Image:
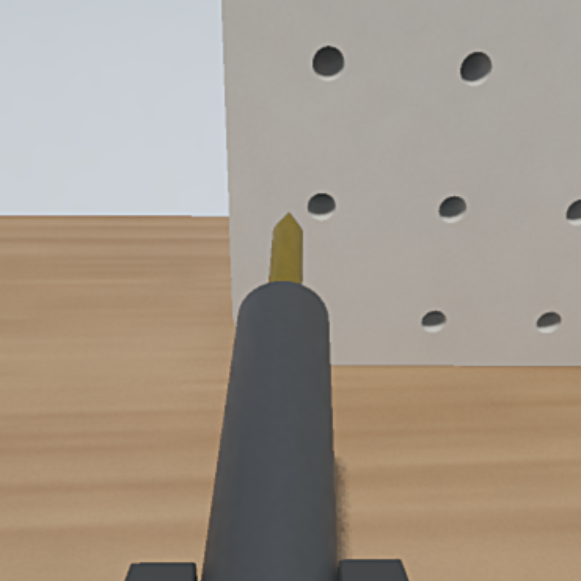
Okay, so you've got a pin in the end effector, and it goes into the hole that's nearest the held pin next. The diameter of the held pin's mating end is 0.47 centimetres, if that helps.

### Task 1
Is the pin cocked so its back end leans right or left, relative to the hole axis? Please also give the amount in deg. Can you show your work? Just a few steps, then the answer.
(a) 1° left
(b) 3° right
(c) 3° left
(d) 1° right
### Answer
Tip at (288, 214)
50 mm back along its center line: (278, 415)
If it were straight, that would be at (299, 415)
The difference has a component of 20.6 px left
At about 9.35 px/mm, that's 20.6 / 9.35 = 2.2 mm
Its back end leans asin(2.2 / 50) = 3° that way, so its tip points right
Final answer: c
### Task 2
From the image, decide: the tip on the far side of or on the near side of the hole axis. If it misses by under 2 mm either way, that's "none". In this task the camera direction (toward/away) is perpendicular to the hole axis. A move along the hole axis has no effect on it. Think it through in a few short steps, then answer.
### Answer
Tip at (288, 214), hole at (321, 206)
Gap along the axis ≈ 11.6 mm
Pushed straight in, it lands at (287, 185)
Its miss has a component of 24.9 px to the near side
Scale that way ≈ 5.6 px/mm
Offset = 24.9 / 5.6 = 4.4 mm
Final answer: Near side
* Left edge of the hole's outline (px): (307, 208)
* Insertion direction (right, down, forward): [-0.06, -0.65, 0.76]
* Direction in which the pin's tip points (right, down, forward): [-0.02, -0.65, 0.76]
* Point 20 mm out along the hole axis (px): (329, 261)
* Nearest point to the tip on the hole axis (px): (325, 237)
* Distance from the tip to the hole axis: 7.1 mm
